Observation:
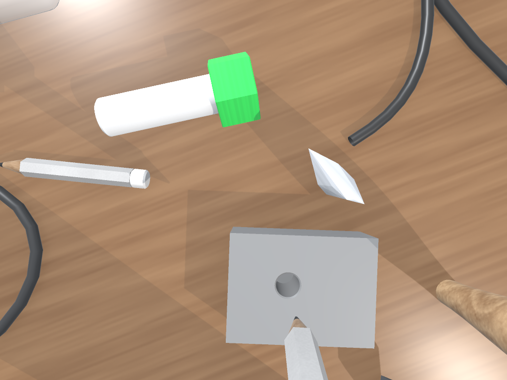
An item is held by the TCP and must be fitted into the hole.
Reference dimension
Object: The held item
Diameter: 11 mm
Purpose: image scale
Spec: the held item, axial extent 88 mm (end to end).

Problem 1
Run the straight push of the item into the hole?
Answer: No. Swing the item's tail end 4 degrees right and 4 degrees toward the camera, pivoting on its leading end. Move the item 1 mm right. Then slide it straight in.
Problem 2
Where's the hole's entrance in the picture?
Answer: (288, 285)
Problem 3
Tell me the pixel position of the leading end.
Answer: (296, 317)
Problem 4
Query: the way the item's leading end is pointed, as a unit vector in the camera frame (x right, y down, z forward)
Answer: [0.04, -0.09, 1.00]
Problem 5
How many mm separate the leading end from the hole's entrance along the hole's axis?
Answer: 41 mm
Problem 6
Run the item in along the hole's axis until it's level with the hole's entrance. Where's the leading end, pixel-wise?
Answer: (285, 286)
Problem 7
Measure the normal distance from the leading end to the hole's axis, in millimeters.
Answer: 1 mm
